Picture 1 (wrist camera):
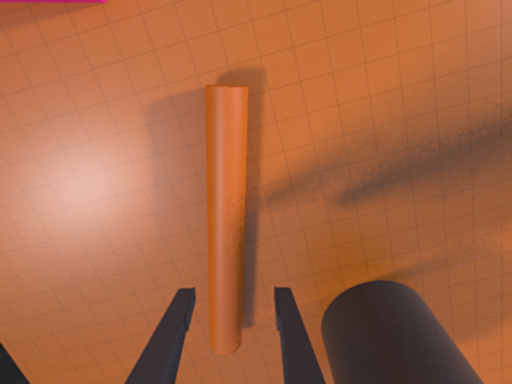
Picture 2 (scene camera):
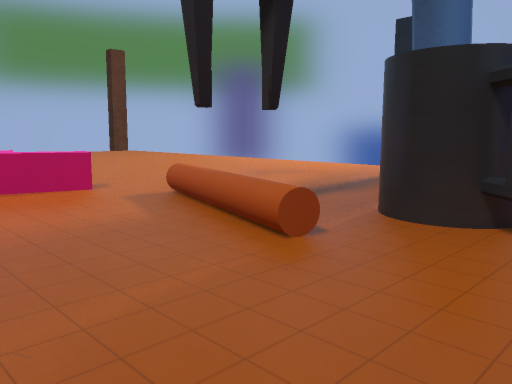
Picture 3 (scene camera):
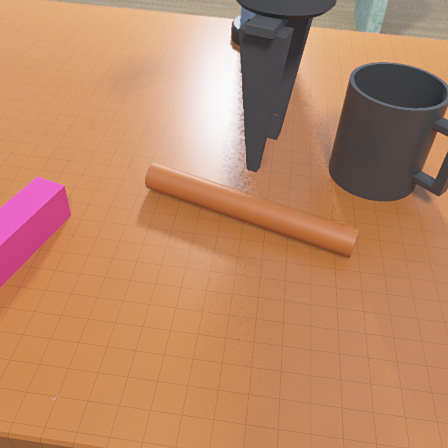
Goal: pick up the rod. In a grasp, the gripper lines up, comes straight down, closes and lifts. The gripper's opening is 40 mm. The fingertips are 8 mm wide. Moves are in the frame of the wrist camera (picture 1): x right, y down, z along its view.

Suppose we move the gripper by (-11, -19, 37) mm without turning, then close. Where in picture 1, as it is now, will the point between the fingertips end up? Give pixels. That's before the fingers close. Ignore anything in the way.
(220, 243)

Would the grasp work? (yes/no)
no

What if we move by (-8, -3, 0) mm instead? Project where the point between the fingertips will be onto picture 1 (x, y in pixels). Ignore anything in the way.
(220, 286)

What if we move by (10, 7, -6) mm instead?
(254, 309)

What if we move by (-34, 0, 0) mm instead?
(168, 292)
